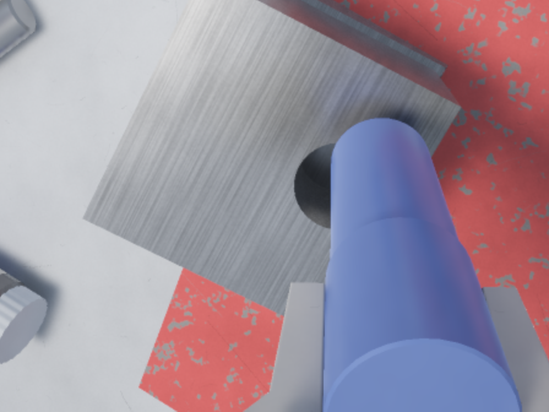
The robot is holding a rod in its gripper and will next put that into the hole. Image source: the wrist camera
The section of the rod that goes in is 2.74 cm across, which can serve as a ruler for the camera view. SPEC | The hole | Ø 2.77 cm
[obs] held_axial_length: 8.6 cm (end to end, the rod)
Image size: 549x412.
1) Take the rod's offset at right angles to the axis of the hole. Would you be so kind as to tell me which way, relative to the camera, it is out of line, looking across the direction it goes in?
Toward the camera

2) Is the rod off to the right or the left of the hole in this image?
The right

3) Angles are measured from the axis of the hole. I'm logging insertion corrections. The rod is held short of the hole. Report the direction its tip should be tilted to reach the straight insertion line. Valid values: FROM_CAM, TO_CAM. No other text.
FROM_CAM

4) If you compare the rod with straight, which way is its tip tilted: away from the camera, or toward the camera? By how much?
Toward the camera, 5 degrees
